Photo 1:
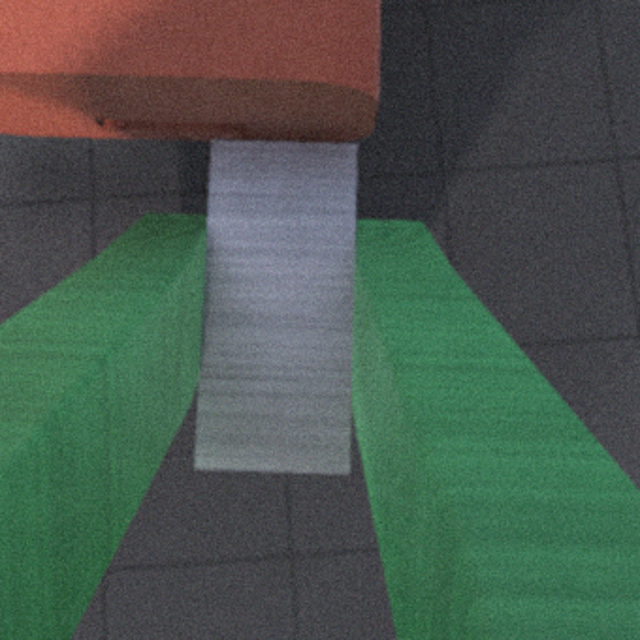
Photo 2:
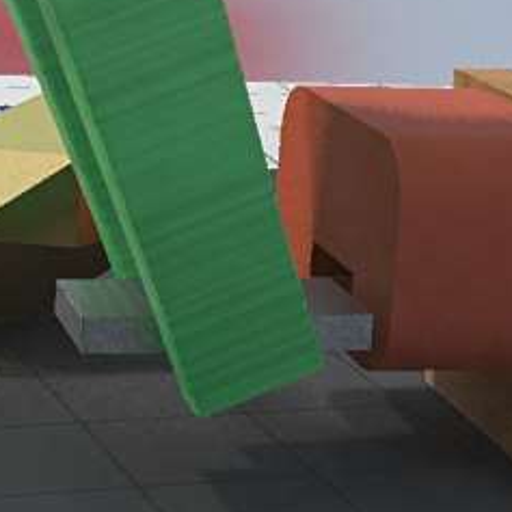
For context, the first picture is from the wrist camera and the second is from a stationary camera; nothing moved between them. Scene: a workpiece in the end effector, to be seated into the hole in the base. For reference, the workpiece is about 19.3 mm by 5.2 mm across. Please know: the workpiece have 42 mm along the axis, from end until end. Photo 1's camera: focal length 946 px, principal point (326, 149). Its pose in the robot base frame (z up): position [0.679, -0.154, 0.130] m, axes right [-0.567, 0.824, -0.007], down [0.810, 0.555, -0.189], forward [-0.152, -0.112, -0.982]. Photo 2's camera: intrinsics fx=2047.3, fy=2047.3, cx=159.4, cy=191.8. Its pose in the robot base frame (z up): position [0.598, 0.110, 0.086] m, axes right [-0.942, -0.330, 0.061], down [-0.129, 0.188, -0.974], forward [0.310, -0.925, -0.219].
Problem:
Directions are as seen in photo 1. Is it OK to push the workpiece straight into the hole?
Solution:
No. Shift the workpiece 15.2 mm left. Then guide it straight in.
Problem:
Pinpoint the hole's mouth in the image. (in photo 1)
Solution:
(172, 126)
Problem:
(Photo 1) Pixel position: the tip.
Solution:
(285, 144)
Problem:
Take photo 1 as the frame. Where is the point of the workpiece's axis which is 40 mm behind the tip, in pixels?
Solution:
(273, 451)
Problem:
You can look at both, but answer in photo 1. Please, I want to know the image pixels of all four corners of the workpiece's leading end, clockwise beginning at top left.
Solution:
(211, 138), (357, 142), (356, 149), (216, 145)
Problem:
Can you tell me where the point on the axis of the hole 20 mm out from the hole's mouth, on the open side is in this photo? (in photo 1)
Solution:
(163, 275)
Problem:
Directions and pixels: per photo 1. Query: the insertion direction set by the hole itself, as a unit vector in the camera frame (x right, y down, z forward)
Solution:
[0.03, -0.98, 0.19]
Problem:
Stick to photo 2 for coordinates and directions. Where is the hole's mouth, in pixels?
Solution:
(330, 275)
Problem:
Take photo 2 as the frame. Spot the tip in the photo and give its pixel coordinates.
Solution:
(351, 312)
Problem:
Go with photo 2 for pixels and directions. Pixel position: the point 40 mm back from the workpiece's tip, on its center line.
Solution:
(83, 315)
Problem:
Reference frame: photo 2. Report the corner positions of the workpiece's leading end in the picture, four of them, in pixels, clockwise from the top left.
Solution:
(331, 278), (374, 314), (371, 349), (329, 311)
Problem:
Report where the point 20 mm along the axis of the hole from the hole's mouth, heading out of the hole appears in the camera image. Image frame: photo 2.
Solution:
(205, 275)
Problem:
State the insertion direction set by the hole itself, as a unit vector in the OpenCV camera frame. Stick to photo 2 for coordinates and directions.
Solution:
[0.97, 0.01, 0.24]
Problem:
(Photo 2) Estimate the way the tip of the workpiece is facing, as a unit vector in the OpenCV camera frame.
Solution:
[0.97, 0.01, 0.24]
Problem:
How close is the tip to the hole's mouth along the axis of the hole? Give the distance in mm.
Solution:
1.7 mm
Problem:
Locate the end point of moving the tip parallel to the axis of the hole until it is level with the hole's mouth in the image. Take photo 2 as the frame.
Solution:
(362, 312)
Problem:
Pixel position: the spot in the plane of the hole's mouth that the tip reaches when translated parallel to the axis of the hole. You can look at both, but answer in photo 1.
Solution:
(285, 131)
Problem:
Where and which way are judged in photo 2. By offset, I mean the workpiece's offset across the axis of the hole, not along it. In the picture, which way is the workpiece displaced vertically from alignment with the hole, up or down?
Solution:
Down
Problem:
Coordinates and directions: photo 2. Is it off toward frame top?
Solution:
No
